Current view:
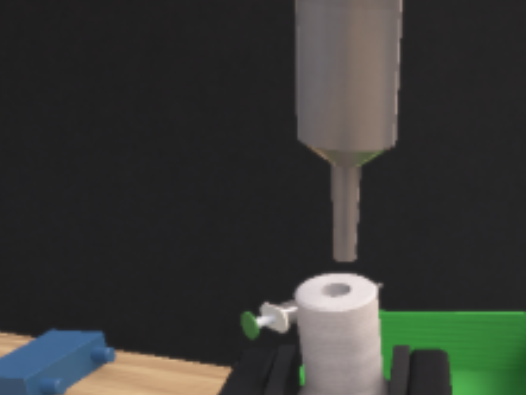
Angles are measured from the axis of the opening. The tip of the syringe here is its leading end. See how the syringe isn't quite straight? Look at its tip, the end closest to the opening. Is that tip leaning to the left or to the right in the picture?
Left
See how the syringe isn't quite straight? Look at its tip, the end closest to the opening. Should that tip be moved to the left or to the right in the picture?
Right
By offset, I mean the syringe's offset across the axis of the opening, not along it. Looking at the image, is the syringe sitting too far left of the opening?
No
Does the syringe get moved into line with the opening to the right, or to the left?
left
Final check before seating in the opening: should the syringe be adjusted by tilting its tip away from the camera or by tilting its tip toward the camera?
It should be adjusted by tilting its tip 3° away from the camera.
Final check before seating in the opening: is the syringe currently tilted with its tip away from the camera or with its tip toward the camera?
It is tilted with its tip 3° toward the camera.
